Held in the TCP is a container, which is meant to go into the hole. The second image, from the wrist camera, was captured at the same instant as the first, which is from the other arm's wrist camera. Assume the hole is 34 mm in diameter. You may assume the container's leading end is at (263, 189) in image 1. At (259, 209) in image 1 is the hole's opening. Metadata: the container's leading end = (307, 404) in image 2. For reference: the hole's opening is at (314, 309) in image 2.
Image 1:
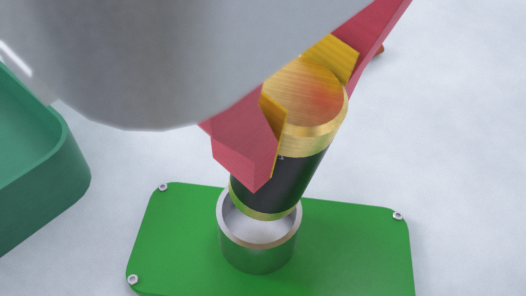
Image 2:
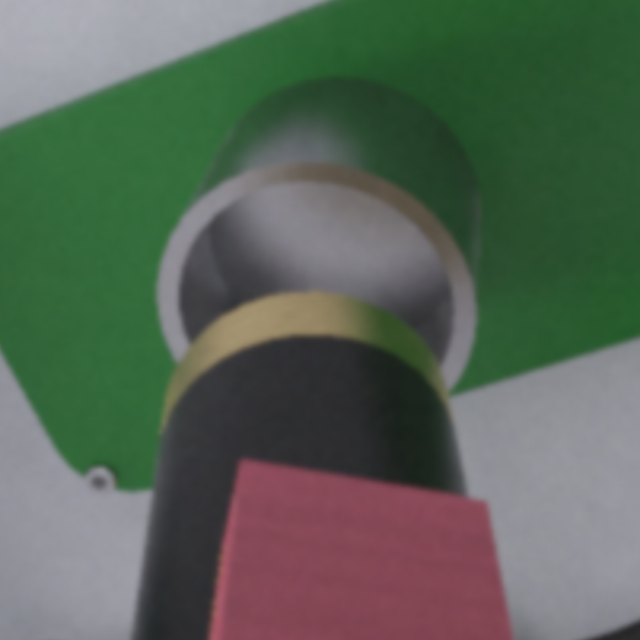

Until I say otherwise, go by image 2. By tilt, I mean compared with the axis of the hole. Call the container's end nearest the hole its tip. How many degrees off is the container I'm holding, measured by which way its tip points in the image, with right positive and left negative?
-10°
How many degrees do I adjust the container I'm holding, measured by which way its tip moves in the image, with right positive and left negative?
10°
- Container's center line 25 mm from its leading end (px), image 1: (274, 158)
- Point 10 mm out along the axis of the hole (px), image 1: (259, 197)
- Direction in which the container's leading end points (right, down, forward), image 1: [-0.16, 0.53, 0.84]
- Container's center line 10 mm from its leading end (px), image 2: (309, 465)
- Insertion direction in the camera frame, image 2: [0.11, -0.30, 0.95]
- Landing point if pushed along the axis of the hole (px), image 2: (330, 313)
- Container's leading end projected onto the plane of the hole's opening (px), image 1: (262, 211)
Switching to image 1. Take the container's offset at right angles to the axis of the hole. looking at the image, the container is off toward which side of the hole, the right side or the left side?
the right side
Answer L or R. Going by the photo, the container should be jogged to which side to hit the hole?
L
